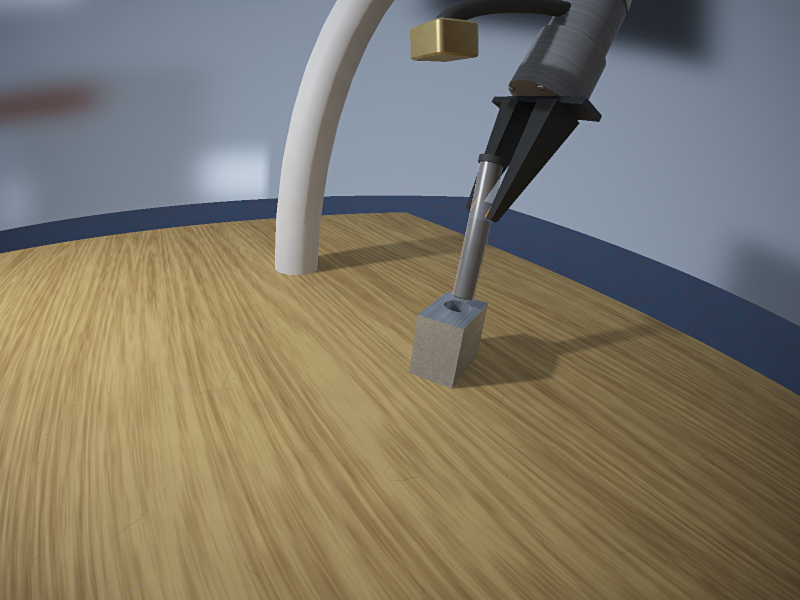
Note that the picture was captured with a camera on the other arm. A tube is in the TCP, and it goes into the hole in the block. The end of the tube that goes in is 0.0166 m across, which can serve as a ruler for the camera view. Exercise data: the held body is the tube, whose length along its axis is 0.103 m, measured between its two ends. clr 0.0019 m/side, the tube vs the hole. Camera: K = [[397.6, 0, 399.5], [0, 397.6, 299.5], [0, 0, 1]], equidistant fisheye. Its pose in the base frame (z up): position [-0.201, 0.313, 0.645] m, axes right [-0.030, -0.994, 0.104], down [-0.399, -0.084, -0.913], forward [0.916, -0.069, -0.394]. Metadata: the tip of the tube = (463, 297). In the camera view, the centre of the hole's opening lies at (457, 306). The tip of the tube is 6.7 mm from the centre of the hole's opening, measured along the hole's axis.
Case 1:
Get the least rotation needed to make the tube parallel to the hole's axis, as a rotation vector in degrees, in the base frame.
[-6, -12, 0]
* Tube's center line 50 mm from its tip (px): (478, 229)

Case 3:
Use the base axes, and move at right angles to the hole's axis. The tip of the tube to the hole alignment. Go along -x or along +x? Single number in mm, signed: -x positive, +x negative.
1.0

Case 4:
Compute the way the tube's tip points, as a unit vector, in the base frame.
[-0.20, 0.10, -0.97]

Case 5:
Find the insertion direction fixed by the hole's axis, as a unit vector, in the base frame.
[0.00, 0.00, -1.00]

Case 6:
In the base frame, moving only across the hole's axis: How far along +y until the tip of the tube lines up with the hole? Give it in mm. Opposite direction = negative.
2.8
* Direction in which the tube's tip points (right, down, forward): [-0.20, 0.96, 0.19]

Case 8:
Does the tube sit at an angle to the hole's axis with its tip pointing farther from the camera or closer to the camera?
Closer

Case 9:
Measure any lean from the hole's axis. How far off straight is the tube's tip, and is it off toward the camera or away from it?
13°, toward the camera

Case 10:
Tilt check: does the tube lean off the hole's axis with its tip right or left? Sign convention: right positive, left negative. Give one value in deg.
-3

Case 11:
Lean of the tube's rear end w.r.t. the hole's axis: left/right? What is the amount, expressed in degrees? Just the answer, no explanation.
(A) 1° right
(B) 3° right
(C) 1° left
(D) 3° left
B
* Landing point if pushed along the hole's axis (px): (461, 306)
